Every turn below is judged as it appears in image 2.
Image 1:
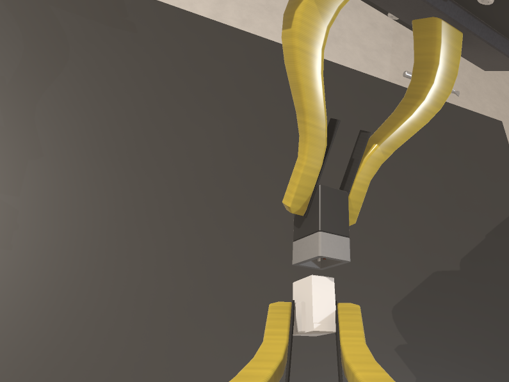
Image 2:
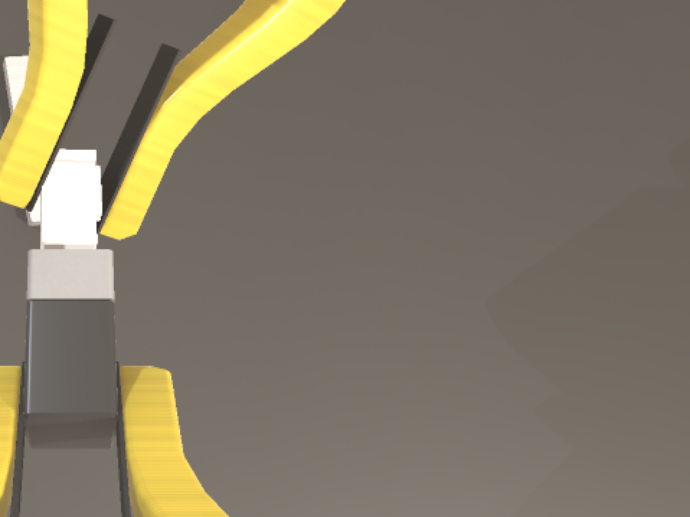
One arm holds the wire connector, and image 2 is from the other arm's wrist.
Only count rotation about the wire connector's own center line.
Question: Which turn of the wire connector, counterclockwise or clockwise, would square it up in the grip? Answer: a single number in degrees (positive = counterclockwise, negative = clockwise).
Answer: -32
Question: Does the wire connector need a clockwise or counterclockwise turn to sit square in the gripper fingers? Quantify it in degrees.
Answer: 32 degrees clockwise
